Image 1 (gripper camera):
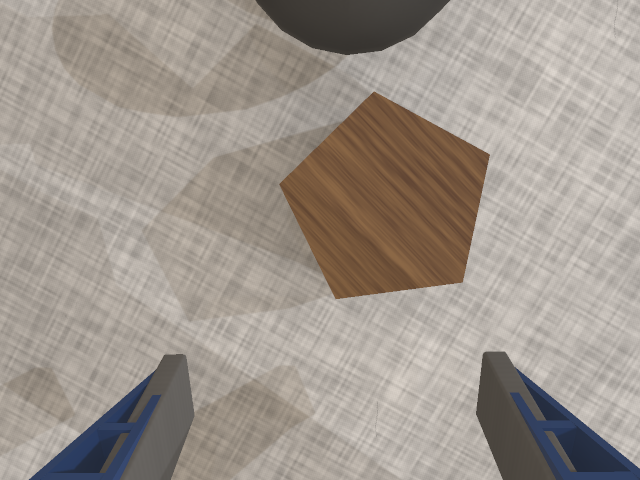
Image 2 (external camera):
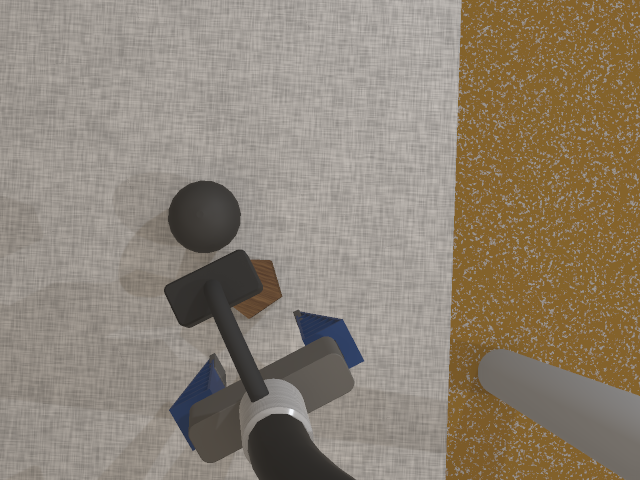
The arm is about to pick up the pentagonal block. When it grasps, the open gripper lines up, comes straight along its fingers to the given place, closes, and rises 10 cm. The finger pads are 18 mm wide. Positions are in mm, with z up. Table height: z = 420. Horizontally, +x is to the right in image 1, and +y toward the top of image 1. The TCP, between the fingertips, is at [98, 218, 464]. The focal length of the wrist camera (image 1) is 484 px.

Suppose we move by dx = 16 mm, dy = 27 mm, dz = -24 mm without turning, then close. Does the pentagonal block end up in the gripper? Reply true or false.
true
